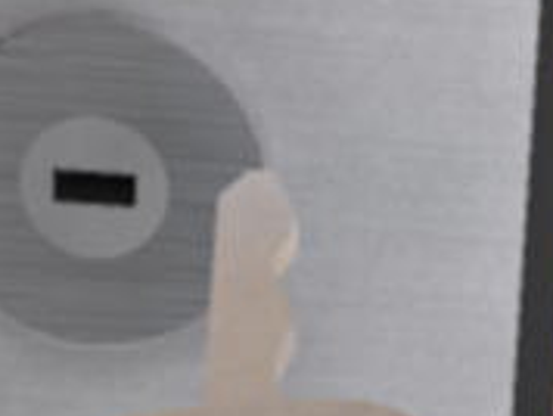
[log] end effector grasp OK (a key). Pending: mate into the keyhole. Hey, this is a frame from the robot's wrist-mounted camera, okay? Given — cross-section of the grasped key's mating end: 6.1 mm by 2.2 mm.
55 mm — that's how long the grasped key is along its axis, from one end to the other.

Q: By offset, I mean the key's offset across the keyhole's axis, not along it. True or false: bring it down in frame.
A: True
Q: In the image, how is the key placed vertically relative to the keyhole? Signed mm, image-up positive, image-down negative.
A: +3.0 mm
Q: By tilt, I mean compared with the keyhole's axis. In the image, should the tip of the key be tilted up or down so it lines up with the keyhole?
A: down
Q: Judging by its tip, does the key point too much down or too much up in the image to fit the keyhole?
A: up
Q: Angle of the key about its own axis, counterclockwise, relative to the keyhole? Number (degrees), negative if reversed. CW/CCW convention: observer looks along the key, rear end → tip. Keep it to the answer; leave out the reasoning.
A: 6.5
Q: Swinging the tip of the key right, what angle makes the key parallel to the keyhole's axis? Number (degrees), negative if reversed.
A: 3.1
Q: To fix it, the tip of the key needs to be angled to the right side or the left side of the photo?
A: It needs to be angled to the right side.
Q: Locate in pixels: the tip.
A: x=261, y=181
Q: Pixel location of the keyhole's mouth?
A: x=94, y=188
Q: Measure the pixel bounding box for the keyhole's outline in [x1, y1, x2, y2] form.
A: [52, 167, 136, 208]
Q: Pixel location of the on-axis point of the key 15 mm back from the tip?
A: x=255, y=306
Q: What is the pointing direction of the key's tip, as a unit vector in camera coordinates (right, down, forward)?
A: [-0.12, -0.67, 0.74]
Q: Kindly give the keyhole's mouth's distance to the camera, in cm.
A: 19.3 cm
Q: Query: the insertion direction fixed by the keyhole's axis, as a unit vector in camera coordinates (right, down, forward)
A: [-0.08, -0.29, 0.95]
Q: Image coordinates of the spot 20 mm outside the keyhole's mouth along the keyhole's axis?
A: x=41, y=247
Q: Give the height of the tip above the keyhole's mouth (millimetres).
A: 11.9
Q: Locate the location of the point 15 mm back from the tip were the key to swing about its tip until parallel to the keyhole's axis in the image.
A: x=235, y=227
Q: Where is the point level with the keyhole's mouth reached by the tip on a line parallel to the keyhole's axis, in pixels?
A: x=279, y=150
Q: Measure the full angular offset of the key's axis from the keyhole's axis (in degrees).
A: 25.2
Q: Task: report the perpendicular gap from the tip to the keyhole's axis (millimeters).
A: 15.7
